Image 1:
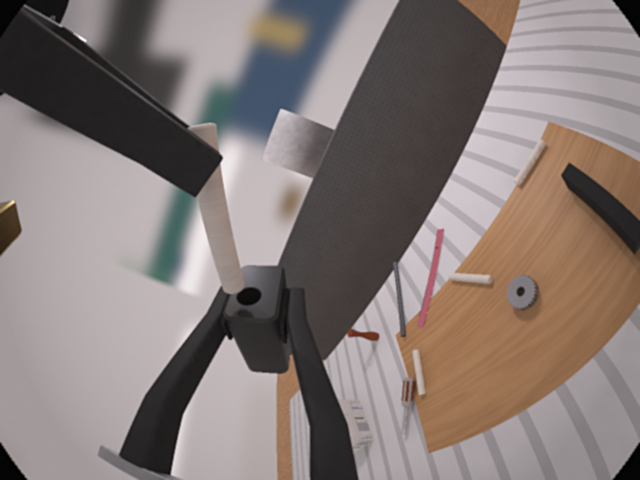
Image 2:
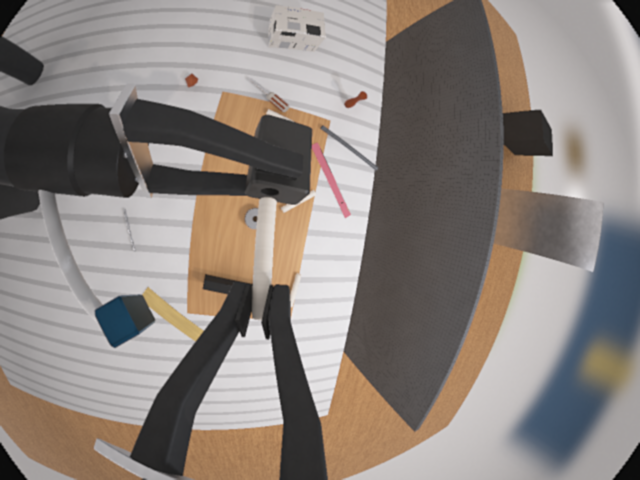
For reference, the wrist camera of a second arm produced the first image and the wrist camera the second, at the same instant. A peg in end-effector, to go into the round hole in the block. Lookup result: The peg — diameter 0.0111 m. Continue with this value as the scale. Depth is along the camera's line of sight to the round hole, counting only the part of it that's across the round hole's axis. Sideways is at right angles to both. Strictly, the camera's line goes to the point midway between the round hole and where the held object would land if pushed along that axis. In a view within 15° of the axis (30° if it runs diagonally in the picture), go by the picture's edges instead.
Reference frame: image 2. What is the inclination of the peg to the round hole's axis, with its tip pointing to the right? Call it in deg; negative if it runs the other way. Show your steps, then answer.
Tip at (268,199)
50 mm back along its center line: (262,279)
If it were straight, that would be at (262,279)
The difference has a component of 0.0 px to the right
At about 1.69 px/mm, that's 0.0 / 1.69 = 0.0 mm
Its rear end leans asin(0.0 / 50) = 0° that way
Final answer: 0
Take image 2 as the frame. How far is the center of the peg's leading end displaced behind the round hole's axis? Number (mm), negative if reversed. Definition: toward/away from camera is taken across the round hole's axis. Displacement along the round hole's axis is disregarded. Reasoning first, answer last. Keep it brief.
Image 2: tip at (268,199), round hole at (269,192)
Image 1: tip at (234,287), round hole at (248,295)
Let g be the gap along the axis, d the offset away from image 2's camera, and s the offset to the right in image 2
s ≈ -0.8 mm
In image 2 it looks 4.9 mm out along the axis: 0.91 g + 0.41 d = 4.9
In image 1 it looks -6.0 mm across the axis (right is positive): 0.99 d + 0.15 s = -6.0
Solving: g = 8.1 mm, d = -5.9 mm
Final answer: -5.9
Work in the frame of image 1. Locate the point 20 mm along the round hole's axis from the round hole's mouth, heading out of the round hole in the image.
(240,265)
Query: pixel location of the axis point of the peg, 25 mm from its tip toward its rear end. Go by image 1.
(221,243)
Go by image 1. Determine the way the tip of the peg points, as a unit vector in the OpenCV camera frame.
[-0.01, 0.84, 0.54]
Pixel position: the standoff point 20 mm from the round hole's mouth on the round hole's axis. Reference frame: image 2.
(267,220)
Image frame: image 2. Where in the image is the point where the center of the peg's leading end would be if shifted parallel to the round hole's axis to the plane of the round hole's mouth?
(269,188)
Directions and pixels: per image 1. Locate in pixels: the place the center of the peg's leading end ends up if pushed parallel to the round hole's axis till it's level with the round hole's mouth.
(237,298)
